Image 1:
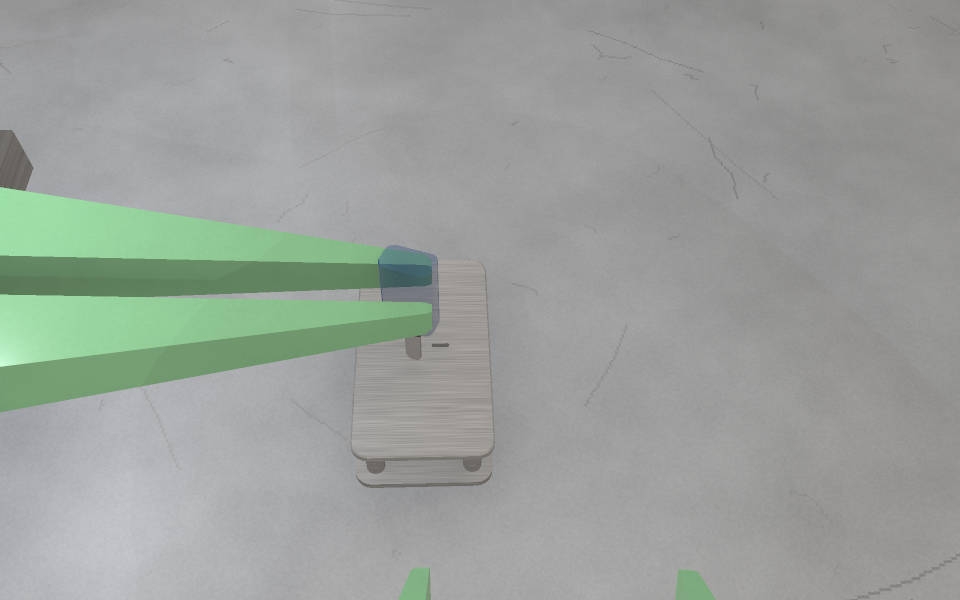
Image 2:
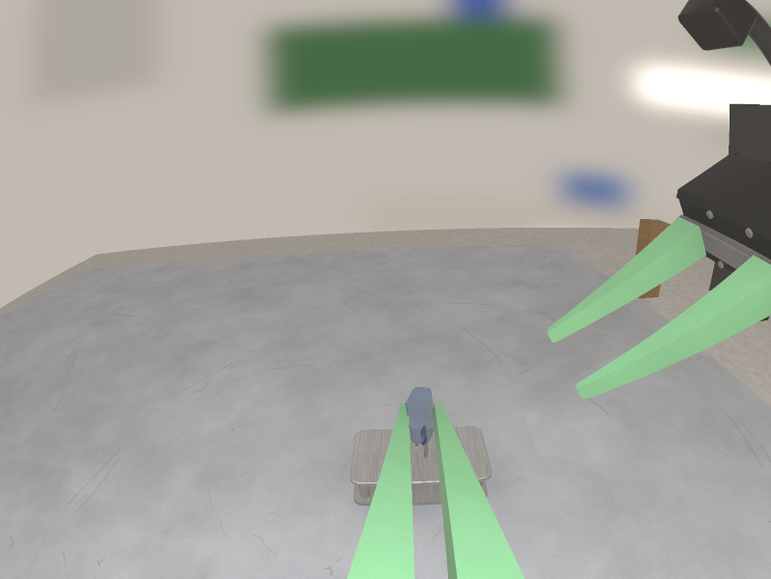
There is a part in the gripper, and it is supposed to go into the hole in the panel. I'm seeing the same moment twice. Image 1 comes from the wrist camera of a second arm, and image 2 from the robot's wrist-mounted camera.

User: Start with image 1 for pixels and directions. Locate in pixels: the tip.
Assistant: [414, 358]
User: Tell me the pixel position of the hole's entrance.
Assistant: [440, 345]
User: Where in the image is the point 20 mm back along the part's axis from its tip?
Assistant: [411, 308]
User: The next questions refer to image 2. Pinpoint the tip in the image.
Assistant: [426, 456]
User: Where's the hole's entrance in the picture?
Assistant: [416, 446]
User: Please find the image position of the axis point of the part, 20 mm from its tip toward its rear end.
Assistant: [422, 426]
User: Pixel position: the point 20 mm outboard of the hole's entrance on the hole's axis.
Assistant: [416, 416]
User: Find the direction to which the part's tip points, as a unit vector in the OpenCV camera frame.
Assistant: [0.15, 0.92, 0.36]
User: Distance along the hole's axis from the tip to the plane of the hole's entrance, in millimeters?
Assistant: 0 mm
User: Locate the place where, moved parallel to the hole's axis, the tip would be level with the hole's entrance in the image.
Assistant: [426, 456]
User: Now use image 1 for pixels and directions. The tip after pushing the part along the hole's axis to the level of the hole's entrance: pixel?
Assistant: [414, 358]
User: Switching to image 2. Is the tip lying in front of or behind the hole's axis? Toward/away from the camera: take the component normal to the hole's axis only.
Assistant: In front
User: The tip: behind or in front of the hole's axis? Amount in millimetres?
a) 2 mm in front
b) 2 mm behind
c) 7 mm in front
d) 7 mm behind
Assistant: c
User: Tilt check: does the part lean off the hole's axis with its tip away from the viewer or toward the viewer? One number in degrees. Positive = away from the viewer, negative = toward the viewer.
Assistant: 1
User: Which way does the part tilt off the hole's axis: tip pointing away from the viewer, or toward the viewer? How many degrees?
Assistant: 1° away
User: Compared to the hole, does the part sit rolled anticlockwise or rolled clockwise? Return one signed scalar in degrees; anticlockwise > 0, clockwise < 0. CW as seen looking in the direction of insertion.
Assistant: -21
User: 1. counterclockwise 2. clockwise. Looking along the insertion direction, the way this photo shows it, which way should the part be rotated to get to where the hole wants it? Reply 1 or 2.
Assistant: 1
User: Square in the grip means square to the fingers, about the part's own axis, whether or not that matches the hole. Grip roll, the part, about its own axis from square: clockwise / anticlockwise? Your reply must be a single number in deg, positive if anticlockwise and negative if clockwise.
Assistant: -21
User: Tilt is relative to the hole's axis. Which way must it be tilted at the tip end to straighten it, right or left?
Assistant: left
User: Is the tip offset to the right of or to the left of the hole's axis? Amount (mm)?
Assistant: 5 mm right
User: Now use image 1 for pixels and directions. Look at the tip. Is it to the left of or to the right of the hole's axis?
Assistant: Left
